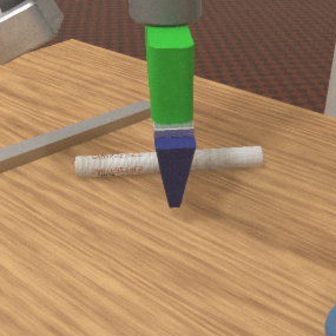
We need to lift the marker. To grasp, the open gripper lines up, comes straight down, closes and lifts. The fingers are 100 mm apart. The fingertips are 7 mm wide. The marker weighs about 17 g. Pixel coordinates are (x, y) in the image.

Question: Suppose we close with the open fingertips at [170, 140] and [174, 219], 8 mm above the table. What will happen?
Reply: It's held firmly, and lifts cleanly.
